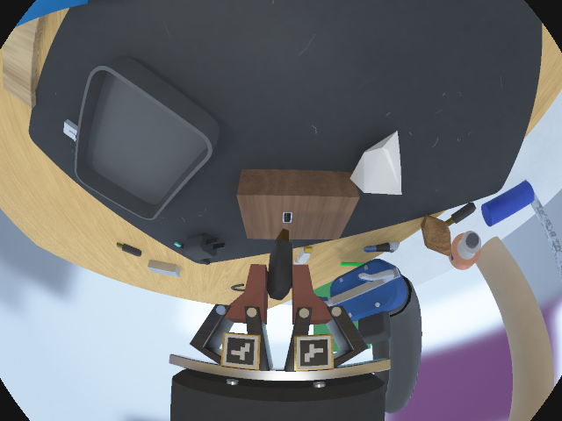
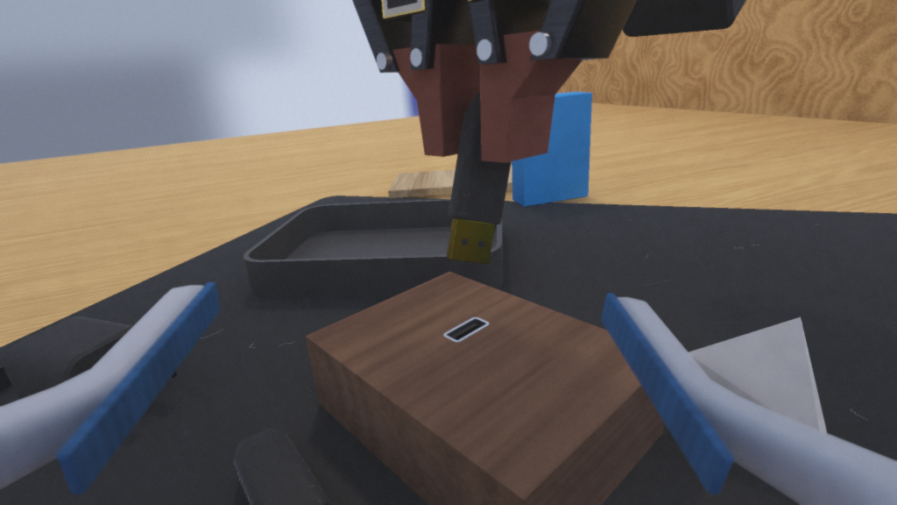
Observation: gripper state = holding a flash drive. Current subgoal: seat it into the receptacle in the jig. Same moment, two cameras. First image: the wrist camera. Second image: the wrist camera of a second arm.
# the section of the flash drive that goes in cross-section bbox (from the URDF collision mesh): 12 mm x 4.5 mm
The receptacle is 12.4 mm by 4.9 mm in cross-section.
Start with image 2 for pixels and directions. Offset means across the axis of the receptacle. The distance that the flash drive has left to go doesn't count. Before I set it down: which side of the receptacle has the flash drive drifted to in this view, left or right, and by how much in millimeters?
Right, 1.5 millimeters

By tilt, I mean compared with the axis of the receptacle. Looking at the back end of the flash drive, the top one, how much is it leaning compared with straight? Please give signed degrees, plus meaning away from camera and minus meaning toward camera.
+15°

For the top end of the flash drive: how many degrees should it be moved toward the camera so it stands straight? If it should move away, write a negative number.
+15°

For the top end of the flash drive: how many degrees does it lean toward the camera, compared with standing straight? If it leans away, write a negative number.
-15°

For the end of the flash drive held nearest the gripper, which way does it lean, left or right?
right

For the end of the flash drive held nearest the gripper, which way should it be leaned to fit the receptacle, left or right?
left

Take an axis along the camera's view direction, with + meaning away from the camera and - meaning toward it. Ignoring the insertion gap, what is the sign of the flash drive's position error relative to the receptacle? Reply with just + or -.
+

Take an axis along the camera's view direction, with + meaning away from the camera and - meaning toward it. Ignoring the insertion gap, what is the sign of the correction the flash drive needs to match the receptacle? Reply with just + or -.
-

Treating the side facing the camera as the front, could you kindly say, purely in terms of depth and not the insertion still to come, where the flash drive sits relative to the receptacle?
Behind it
